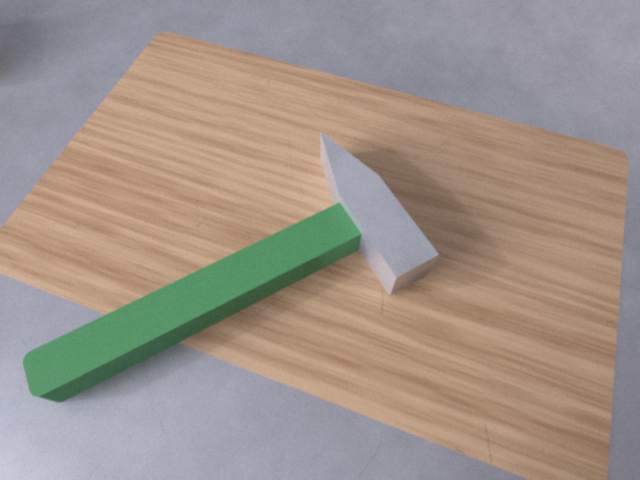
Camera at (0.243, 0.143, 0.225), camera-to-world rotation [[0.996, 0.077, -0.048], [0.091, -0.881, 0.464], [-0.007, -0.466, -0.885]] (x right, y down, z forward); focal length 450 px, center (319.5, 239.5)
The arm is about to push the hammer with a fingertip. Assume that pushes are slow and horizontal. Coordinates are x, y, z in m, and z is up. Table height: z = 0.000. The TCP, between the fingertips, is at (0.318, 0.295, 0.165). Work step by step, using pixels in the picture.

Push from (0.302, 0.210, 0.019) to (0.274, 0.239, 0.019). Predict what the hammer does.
Center of mass: (356, 226)
Path: (462, 327) to (402, 266)
The line of the push goes through the center of mass.
That leaves almost no lever to turn it.
Answer: It slides along with almost no turn.
